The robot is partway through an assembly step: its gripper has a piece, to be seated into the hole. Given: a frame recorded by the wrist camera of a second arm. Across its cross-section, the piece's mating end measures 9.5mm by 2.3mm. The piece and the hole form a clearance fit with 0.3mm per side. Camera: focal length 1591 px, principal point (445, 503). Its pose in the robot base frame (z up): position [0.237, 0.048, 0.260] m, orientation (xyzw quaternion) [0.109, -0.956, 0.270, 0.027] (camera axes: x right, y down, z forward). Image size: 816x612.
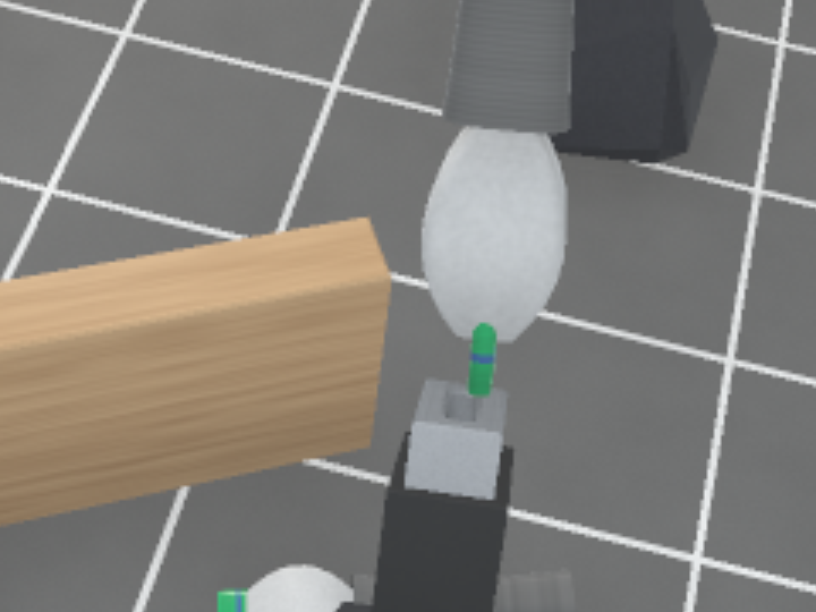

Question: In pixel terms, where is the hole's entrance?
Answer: (462, 404)
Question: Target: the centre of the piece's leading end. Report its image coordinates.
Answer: (481, 381)
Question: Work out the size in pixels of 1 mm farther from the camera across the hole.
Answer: 2.9
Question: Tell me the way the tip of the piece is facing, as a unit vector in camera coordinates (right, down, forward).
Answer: [-0.08, 0.91, 0.40]
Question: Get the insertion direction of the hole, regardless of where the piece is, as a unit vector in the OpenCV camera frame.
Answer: [-0.13, 0.93, 0.34]
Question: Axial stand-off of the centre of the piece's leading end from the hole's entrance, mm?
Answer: 0 mm
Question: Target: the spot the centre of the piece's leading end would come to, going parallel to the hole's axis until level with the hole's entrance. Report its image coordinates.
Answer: (480, 385)
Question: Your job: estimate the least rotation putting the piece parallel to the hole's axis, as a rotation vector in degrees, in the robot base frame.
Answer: [4, -2, -2]
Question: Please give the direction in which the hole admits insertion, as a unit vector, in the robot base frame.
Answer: [-0.08, 0.62, -0.78]
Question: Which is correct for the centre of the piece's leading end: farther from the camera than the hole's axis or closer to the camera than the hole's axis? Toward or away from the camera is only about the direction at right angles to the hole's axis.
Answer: Farther
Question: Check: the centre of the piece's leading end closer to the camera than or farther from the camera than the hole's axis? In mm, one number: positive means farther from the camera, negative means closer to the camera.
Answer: 7
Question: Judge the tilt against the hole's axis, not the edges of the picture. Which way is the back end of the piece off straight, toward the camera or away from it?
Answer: Toward the camera, by 4°.
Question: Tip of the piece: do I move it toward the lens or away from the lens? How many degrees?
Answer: Toward the lens, 4°
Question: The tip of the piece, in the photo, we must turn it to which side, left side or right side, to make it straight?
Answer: left
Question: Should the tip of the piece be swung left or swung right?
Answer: It should be swung left.
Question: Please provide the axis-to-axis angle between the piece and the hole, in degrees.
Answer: 4 degrees
